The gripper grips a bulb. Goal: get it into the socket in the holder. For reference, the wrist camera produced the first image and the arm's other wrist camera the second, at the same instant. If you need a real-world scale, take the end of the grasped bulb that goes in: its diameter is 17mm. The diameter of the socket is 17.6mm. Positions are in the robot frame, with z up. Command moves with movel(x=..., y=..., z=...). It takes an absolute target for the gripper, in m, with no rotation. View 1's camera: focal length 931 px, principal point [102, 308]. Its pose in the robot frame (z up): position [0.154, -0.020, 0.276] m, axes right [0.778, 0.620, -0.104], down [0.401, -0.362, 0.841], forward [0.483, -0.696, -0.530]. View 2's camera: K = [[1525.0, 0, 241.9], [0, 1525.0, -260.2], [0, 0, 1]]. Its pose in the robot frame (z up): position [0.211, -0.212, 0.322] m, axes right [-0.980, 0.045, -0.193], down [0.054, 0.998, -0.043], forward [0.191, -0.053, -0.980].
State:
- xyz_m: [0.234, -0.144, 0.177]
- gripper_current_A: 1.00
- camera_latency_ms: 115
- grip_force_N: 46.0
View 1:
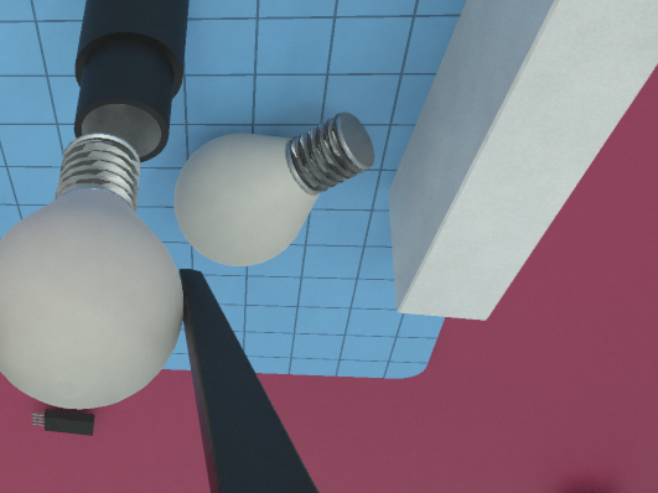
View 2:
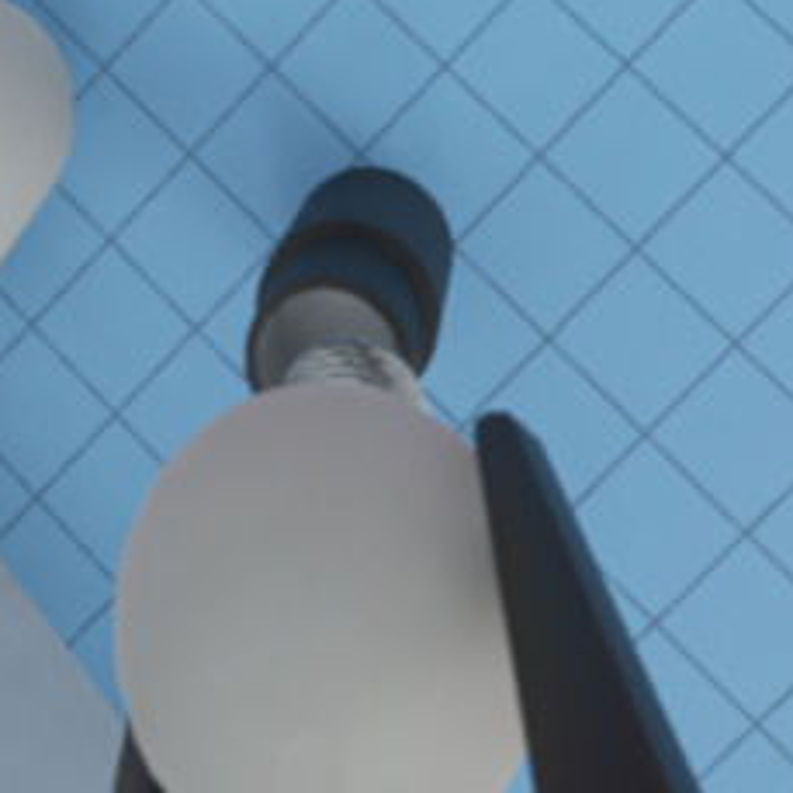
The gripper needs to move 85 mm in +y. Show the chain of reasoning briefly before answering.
Now at [0.234, -0.144, 0.177]
Move by [0.000, 0.085, 0.000]
x: 0.234 + 0.000 = 0.234
y: -0.144 + 0.085 = -0.059
z: 0.177 + 0.000 = 0.177
Answer: movel(x=0.234, y=-0.059, z=0.177)

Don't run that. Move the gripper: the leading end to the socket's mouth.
movel(x=0.238, y=-0.145, z=0.165)

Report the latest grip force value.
46.0 N
